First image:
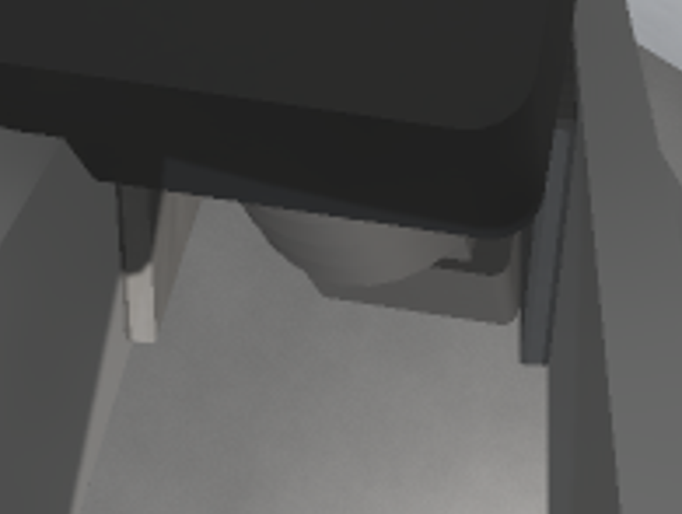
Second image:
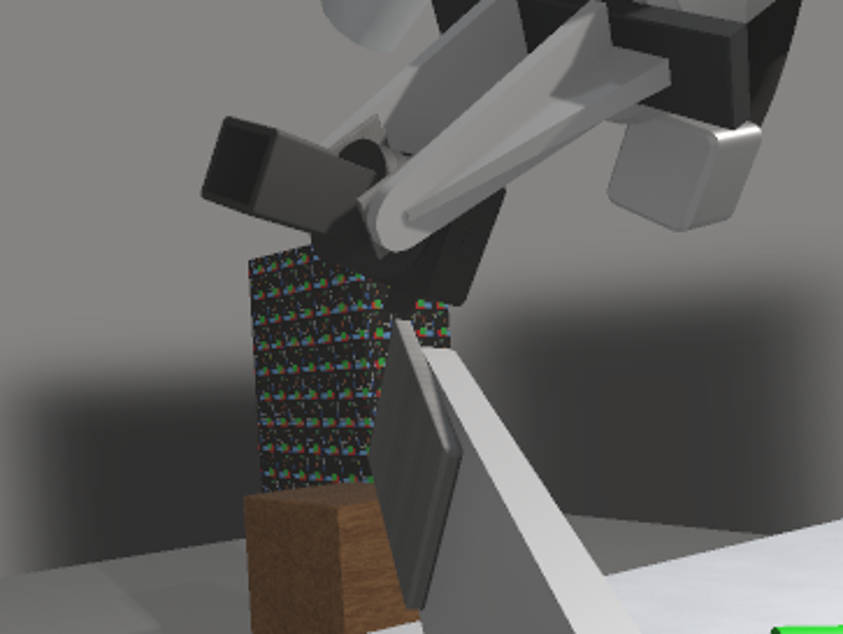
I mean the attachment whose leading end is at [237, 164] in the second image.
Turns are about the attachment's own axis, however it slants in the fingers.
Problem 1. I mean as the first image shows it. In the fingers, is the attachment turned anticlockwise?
No
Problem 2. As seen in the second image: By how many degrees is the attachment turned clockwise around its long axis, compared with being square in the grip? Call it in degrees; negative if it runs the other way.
-6
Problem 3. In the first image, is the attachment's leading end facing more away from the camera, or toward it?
Away
